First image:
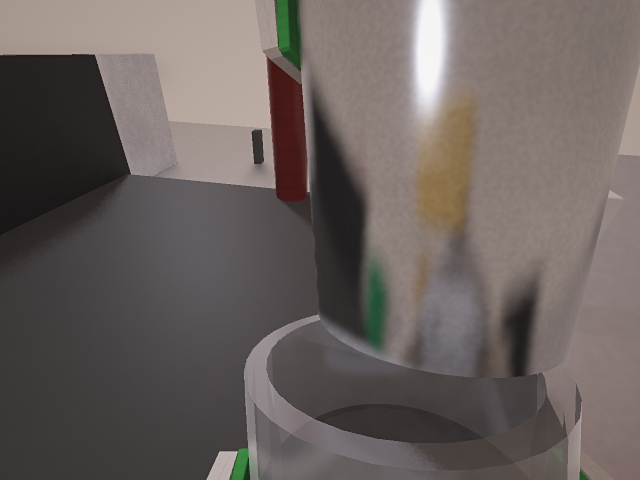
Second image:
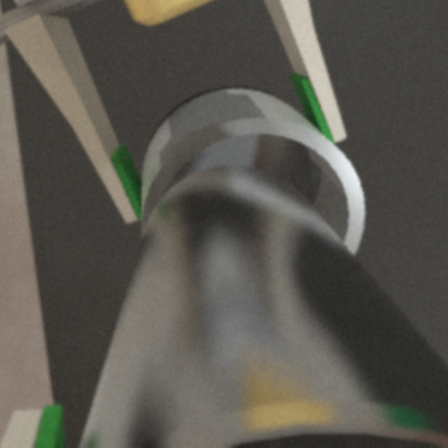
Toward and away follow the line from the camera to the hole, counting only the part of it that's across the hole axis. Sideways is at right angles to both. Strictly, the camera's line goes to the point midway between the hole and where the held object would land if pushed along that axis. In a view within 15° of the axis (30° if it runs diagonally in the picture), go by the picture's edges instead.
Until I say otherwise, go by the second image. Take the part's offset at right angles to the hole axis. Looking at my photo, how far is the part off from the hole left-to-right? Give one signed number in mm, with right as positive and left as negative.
-7.4 mm
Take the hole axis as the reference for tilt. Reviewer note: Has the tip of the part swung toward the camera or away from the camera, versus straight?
The tip has swung 3° away from the camera.
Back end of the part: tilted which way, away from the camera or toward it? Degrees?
Toward the camera, 3°
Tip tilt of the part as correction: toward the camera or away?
As correction, the tip should be tilted 3° toward the camera.
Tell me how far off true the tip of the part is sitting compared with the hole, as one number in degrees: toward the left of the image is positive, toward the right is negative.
-3°
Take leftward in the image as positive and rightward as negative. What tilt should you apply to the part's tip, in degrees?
3°
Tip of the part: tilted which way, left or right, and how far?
3° to the right
